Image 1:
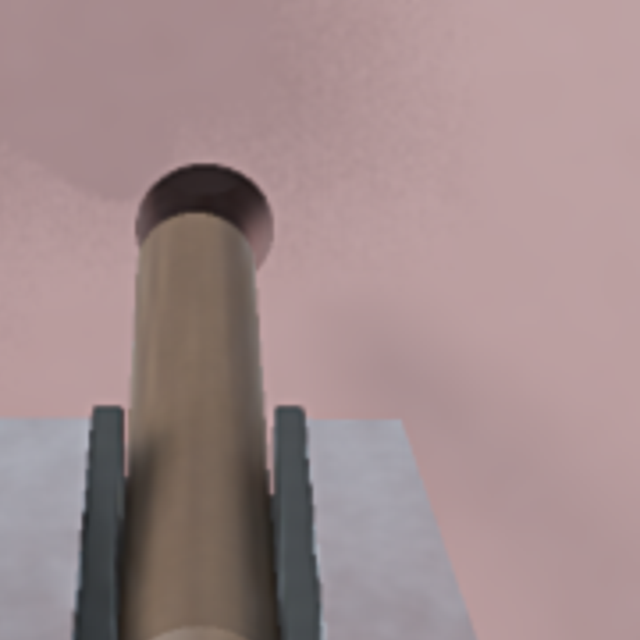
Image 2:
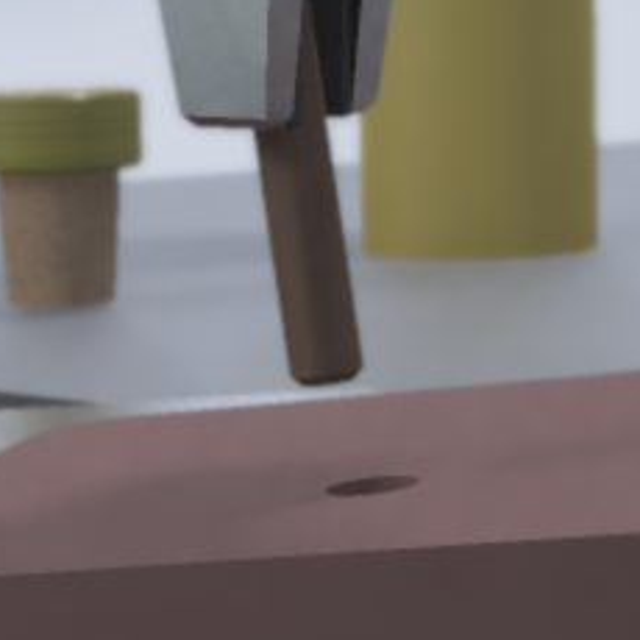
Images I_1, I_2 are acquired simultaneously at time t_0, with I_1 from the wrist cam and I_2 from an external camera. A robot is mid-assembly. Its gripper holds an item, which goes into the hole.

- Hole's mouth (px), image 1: (204, 228)
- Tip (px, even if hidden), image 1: (195, 261)
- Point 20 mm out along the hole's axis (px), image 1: (206, 418)
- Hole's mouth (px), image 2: (371, 485)
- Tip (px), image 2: (328, 382)
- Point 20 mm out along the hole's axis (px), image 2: (341, 254)
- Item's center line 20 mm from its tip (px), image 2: (293, 150)
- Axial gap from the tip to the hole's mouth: 9.2 mm
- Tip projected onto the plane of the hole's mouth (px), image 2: (342, 487)
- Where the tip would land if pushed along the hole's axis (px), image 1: (195, 185)
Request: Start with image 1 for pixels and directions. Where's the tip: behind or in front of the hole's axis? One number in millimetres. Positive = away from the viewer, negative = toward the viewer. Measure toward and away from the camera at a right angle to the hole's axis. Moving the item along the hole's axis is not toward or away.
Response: -2.7
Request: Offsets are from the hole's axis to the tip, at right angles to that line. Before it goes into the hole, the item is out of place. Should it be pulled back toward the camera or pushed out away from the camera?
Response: Pushed out
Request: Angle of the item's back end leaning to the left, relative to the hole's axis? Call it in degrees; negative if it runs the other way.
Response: -0.2
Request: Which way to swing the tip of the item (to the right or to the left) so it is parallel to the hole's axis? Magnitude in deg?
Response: Right, 0.2°
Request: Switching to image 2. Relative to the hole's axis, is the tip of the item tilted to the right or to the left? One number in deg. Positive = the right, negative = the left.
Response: 0.9
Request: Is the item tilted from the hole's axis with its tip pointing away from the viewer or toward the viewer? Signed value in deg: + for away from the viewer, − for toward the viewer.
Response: -0.9
